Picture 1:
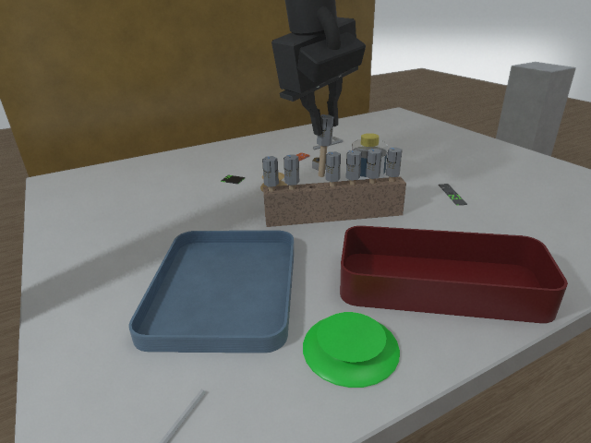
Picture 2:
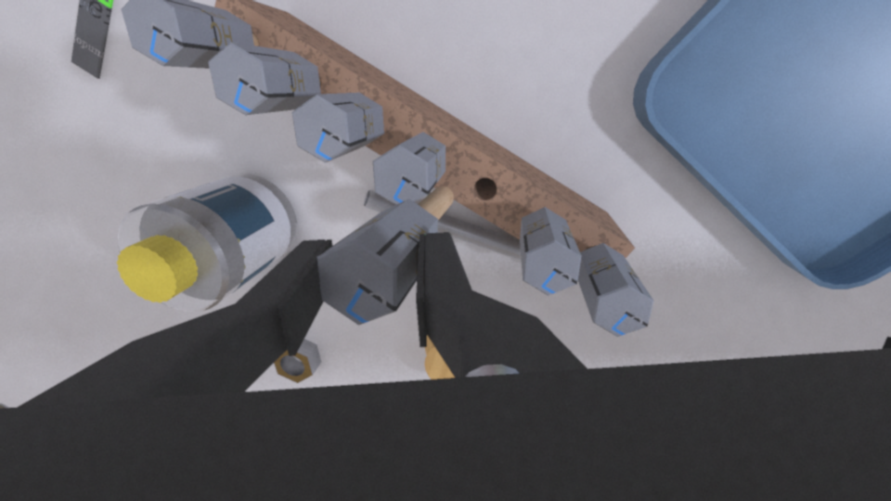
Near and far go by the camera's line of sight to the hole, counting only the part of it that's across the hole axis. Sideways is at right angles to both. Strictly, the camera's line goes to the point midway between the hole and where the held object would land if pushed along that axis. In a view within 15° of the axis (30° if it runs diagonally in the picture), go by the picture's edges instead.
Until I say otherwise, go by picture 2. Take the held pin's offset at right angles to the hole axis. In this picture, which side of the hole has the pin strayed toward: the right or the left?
It has strayed toward the left.
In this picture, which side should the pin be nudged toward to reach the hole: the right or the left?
It should be nudged toward the right.
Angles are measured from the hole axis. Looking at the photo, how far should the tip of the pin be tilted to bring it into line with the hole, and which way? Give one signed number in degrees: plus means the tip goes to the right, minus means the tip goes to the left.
-4°
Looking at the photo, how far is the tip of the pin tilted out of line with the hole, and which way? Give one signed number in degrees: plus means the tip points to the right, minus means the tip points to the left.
4°
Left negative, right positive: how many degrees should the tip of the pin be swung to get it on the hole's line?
-4°
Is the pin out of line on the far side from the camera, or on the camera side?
On the far side from the camera, 6.4 mm.
